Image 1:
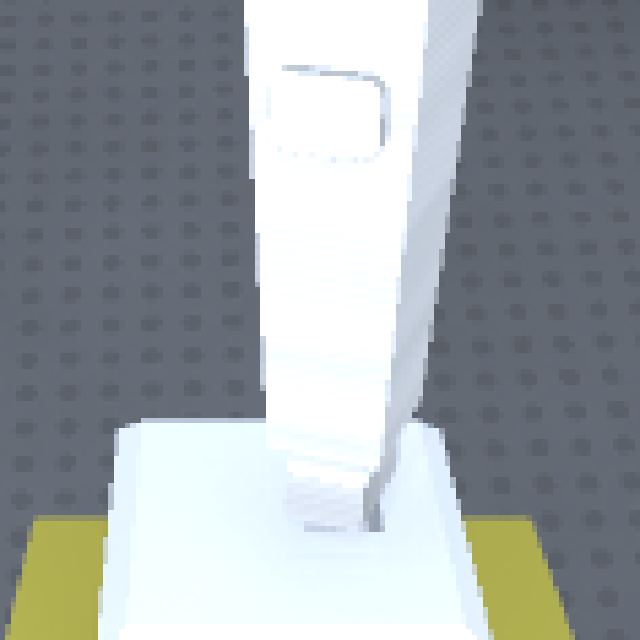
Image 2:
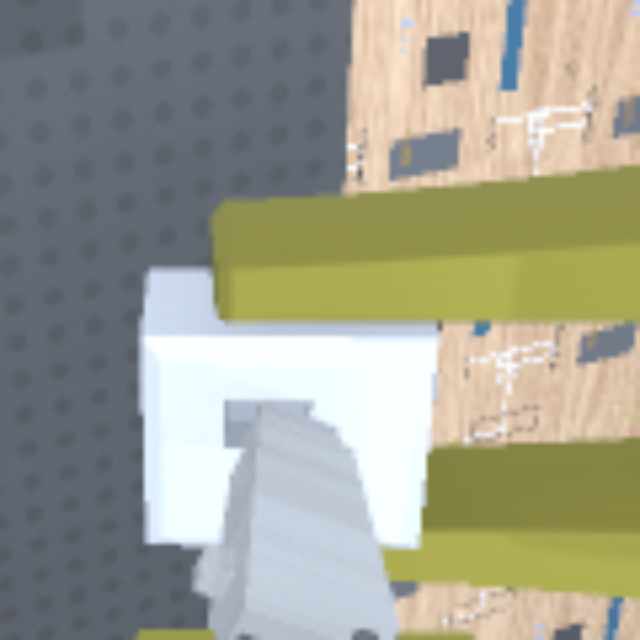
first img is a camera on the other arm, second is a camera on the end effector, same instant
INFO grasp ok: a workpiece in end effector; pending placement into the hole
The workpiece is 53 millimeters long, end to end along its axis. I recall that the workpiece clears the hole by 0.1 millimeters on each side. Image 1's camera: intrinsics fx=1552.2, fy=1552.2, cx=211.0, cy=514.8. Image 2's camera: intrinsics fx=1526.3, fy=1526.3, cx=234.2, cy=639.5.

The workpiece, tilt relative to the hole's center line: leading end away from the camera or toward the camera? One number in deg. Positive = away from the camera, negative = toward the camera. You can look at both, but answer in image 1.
0
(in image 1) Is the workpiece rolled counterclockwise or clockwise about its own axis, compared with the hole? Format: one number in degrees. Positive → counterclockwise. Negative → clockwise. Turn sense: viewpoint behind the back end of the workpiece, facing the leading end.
-22
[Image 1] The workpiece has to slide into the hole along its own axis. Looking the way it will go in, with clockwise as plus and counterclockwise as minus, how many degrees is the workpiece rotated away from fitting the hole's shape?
+22°
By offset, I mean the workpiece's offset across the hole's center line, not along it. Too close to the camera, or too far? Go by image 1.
Too close.
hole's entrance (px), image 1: [339, 498]
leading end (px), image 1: [342, 495]
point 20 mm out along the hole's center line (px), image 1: [355, 195]
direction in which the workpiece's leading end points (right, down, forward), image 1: [0.00, 0.84, 0.55]
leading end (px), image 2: [290, 433]
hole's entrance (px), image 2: [267, 424]
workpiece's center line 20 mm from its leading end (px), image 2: [295, 556]
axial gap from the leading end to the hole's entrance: 1.5 mm
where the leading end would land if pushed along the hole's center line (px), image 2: [289, 425]
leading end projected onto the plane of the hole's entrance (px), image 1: [341, 516]
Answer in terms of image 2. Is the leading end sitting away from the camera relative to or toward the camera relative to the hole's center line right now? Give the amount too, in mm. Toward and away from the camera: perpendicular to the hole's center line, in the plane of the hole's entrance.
0.1 mm away
